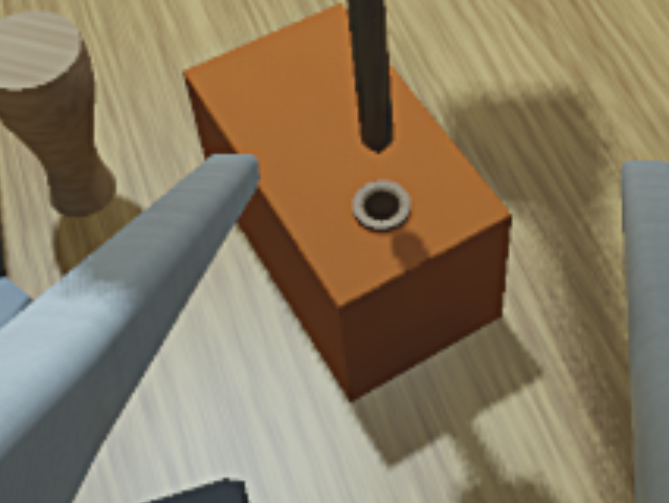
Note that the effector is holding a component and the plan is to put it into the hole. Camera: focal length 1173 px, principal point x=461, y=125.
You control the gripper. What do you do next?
It's lined up and straight, so guide it straight in.

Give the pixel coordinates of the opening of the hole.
x=381, y=203

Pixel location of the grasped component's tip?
x=378, y=149

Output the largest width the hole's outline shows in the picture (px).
37 px

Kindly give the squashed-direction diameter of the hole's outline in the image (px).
30 px

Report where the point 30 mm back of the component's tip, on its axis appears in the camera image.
x=368, y=36

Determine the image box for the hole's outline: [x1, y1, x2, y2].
[363, 189, 399, 219]

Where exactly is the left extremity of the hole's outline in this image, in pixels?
x=363, y=205

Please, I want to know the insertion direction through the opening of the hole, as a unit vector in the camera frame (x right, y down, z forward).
[-0.02, 0.62, 0.78]

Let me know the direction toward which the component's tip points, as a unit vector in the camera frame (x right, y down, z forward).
[0.00, 0.62, 0.78]

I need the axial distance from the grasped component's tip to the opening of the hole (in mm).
17.1 mm

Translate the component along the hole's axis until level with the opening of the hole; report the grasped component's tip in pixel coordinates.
x=381, y=203

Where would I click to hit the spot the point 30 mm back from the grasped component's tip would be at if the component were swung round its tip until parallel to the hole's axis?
x=372, y=36
